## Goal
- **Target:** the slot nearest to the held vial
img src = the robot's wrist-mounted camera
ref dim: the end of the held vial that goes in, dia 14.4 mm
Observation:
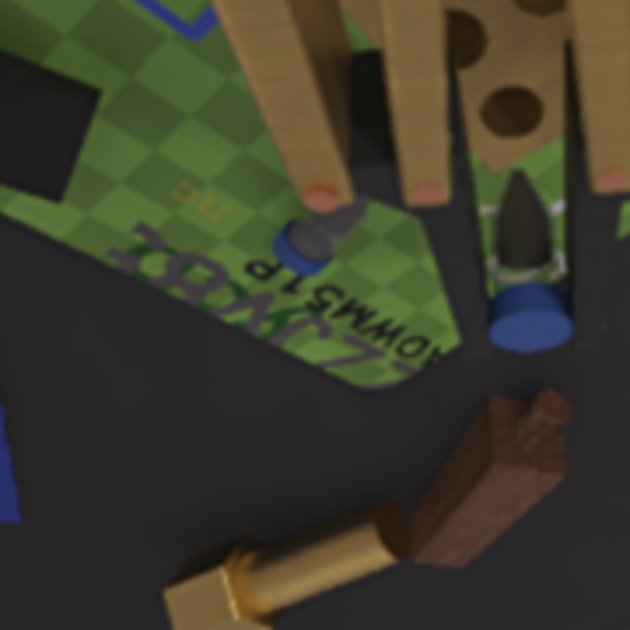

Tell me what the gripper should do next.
Tilt the held vial's tail end 3 deg right and 11 deg to the near side, pivoting on its tip. Move the held vial 1 mm right and 2 mm to the far side. Then guide it straight in.

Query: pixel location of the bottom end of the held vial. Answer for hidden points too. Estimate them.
[518, 171]

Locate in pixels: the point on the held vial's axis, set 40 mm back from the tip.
[531, 326]

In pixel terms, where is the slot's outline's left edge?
[480, 117]

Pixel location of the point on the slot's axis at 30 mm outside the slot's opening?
[525, 195]

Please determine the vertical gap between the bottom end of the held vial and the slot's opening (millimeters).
24 mm

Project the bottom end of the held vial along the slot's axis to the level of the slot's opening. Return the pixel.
[508, 107]

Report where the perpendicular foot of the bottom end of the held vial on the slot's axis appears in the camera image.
[522, 176]
